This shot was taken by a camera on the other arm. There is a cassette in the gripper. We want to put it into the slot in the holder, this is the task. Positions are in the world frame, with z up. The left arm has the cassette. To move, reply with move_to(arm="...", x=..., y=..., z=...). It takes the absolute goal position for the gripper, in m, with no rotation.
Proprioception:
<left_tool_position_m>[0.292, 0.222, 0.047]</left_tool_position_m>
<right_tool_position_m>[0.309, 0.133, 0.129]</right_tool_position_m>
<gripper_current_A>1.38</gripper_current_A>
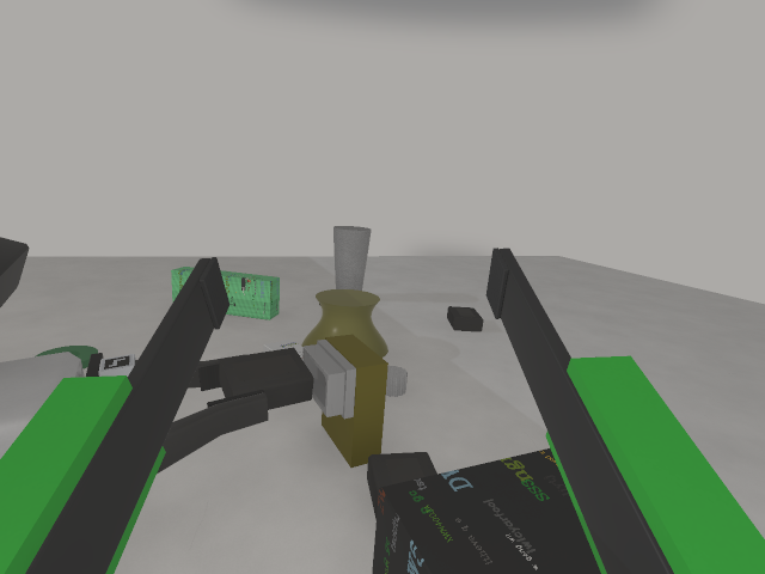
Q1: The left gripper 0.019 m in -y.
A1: move_to(arm="left", x=0.292, y=0.203, z=0.047)
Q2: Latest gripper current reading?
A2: 1.38 A
